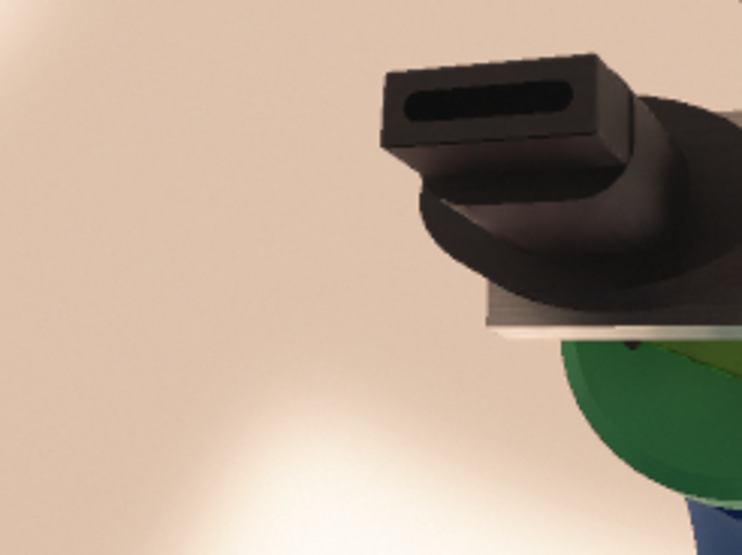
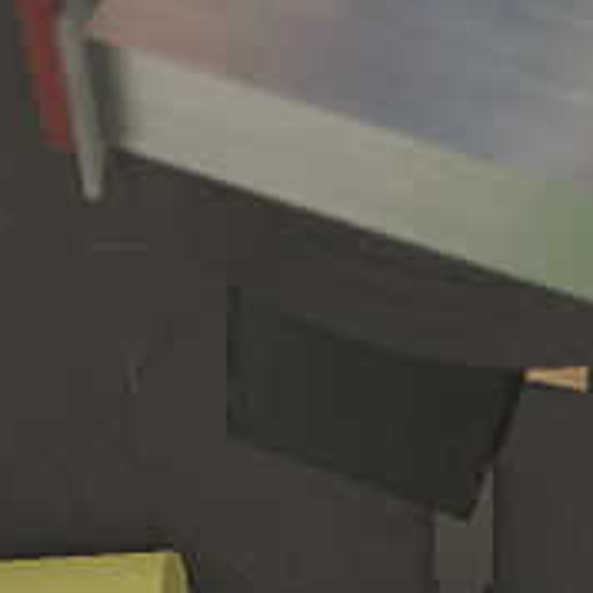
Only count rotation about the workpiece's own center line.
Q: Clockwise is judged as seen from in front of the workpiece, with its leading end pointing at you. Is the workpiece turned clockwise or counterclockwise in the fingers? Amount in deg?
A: counterclockwise, 21°
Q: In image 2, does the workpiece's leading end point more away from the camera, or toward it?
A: away
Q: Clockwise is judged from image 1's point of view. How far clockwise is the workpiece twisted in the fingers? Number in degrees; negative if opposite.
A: -21
